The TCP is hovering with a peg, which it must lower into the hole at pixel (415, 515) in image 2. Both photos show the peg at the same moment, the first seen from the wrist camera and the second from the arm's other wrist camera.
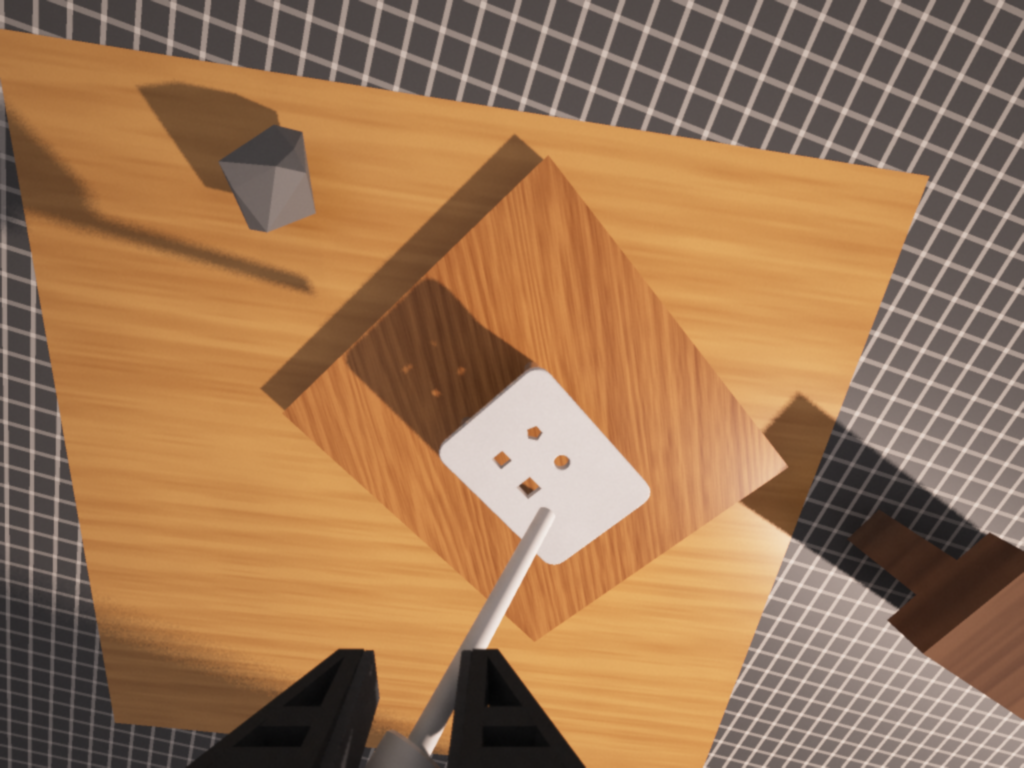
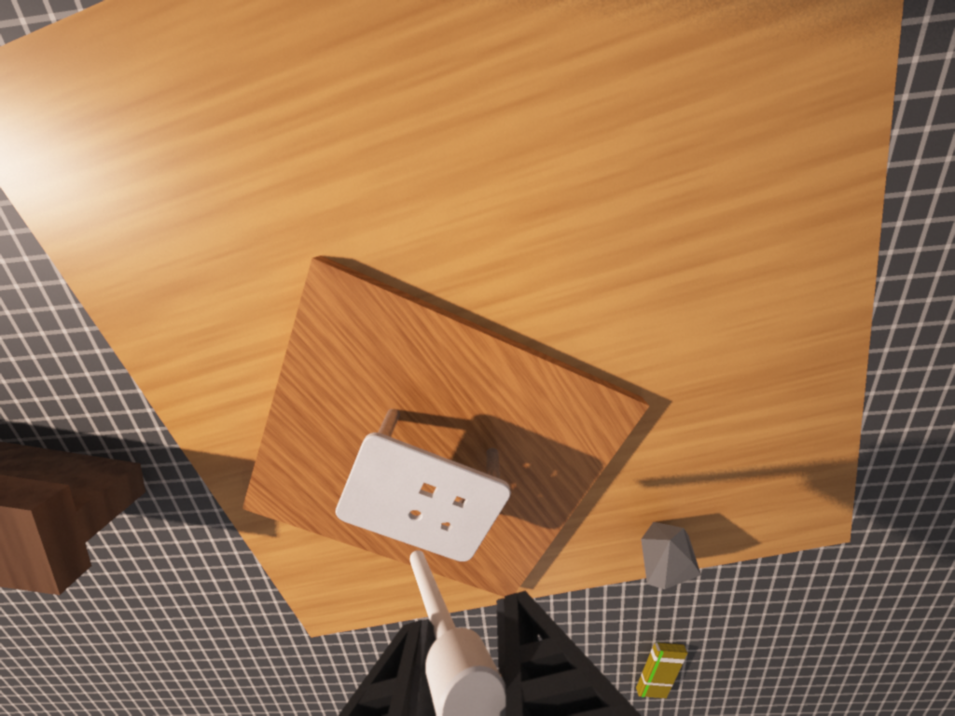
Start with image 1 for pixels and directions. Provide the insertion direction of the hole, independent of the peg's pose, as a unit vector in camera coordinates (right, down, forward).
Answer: [0.00, -0.28, 0.96]

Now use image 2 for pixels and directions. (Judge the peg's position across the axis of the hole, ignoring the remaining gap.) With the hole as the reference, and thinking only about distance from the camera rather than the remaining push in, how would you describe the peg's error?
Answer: Closer to the camera than the target

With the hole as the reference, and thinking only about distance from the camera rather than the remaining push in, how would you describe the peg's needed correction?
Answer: Further from the camera

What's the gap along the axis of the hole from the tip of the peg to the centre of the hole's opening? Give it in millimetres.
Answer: 21.7 mm

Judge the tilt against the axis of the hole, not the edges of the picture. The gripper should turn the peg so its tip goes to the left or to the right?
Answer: So the tip goes to the right.

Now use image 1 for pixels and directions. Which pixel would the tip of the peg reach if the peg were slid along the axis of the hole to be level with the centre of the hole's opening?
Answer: [540, 470]

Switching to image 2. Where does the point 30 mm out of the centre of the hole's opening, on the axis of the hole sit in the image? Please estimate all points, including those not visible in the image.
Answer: [397, 594]

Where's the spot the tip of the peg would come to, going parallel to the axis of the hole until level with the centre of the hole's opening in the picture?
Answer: [427, 505]

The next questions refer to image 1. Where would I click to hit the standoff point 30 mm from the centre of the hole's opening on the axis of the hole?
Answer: [578, 525]

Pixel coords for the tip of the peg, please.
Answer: [546, 513]

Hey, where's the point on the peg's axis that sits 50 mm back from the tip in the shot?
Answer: [412, 758]

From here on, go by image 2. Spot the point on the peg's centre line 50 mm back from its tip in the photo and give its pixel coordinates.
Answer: [457, 662]

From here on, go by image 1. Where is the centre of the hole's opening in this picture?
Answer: [561, 462]

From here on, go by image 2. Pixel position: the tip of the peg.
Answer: [417, 557]

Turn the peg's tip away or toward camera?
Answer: toward

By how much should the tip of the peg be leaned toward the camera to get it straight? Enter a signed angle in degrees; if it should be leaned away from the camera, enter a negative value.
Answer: 32°

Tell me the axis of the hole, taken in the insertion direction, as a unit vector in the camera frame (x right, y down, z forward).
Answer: [0.02, -0.38, 0.92]

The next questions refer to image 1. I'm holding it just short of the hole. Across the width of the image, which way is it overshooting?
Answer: To the left.

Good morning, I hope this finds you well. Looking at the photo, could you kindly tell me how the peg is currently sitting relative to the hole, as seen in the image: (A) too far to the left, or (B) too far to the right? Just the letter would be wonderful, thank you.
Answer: A
